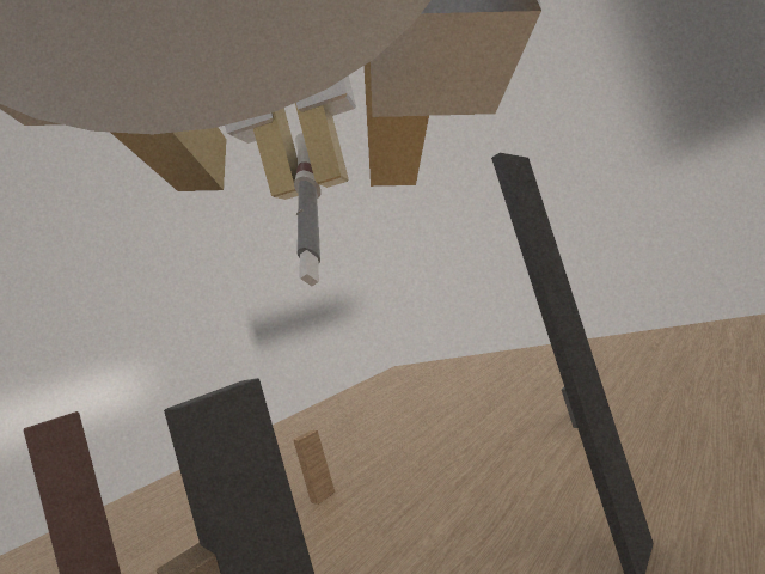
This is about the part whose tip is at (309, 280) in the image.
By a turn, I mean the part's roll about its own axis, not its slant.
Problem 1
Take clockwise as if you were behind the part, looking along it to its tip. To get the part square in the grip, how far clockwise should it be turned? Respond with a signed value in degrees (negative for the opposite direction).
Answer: -20.4
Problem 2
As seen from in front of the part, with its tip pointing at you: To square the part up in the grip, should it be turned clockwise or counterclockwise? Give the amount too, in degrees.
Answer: clockwise, 20.4°
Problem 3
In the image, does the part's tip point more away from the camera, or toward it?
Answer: toward
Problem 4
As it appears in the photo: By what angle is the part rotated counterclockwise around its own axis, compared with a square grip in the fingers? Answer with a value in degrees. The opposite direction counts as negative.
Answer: +20.4
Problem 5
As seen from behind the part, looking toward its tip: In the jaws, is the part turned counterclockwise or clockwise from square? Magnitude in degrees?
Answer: clockwise, 20.4°
